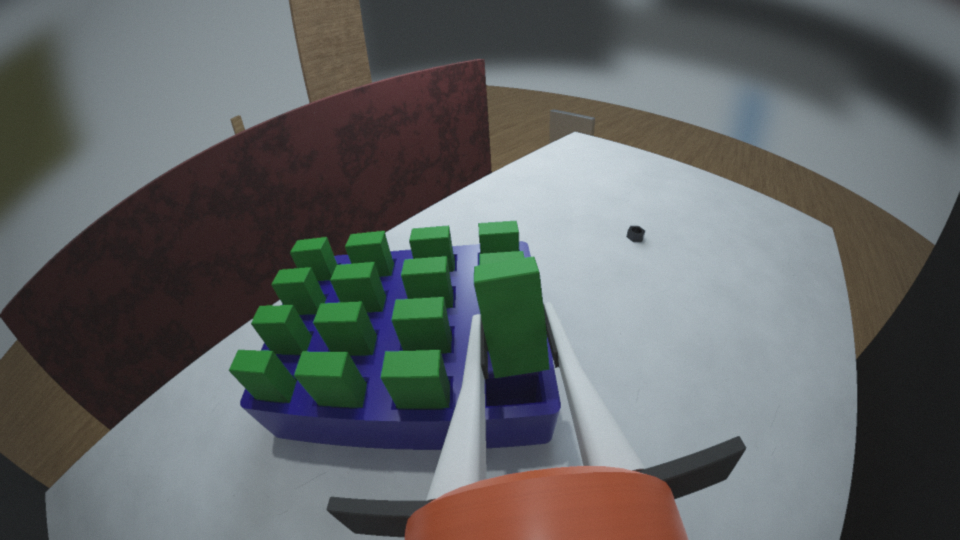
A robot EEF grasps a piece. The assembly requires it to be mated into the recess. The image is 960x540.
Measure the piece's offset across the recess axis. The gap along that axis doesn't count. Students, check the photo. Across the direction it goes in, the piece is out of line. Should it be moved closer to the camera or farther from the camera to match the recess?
Closer
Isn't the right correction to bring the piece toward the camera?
Yes
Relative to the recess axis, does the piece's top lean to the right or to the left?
left
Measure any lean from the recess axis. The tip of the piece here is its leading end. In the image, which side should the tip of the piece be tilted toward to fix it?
Left
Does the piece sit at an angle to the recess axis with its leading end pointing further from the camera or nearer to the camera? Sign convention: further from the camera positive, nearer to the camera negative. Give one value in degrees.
-13
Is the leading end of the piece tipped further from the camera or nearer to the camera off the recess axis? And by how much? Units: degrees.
13 degrees nearer
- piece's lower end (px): [520, 364]
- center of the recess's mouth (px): [513, 388]
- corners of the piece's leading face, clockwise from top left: [495, 359], [544, 351], [548, 369], [496, 377]
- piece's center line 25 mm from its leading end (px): [515, 329]
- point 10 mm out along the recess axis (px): [513, 379]
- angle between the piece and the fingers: 90 degrees
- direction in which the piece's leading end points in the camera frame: [0.18, 0.88, 0.44]
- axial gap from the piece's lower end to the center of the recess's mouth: 11 mm
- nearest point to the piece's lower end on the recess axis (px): [513, 378]
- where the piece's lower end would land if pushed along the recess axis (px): [520, 374]
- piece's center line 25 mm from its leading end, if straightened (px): [522, 336]
